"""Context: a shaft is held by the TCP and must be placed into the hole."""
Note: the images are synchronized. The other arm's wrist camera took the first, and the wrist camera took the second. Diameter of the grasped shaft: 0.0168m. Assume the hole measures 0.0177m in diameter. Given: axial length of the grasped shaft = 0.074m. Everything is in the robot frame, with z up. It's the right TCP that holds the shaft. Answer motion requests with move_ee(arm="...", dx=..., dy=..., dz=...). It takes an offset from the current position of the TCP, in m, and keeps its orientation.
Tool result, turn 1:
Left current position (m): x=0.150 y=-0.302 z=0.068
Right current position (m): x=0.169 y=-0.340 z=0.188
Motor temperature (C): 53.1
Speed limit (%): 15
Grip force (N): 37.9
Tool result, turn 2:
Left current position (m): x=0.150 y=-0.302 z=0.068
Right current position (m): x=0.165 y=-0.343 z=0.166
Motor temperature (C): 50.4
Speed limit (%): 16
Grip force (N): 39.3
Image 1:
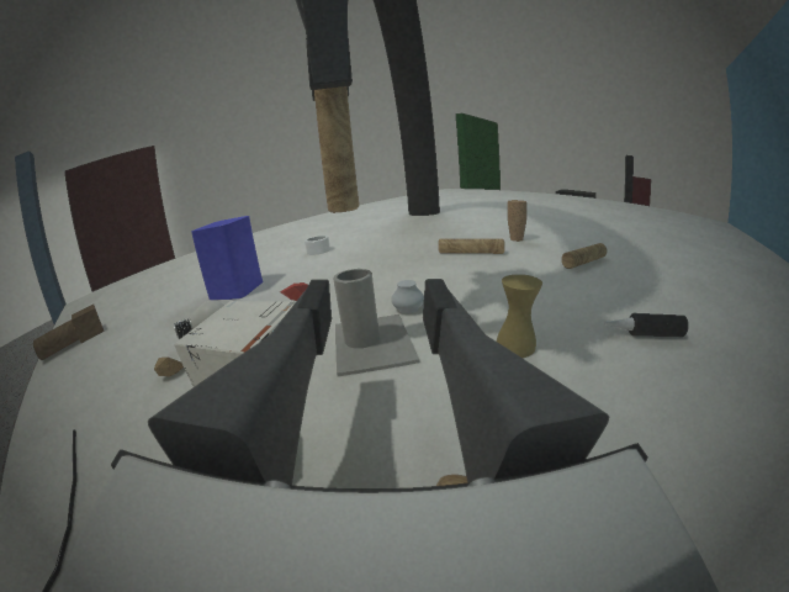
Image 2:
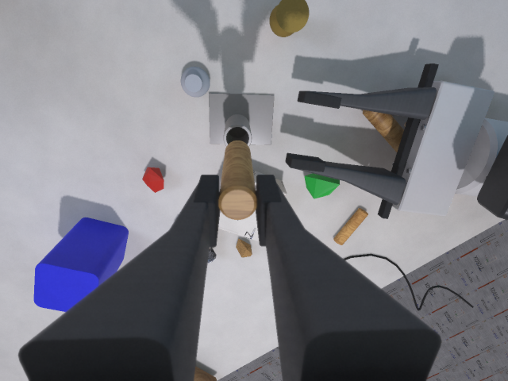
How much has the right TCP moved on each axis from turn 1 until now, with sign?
x=-0.004 y=-0.003 z=-0.022

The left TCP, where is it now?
x=0.150 y=-0.302 z=0.068
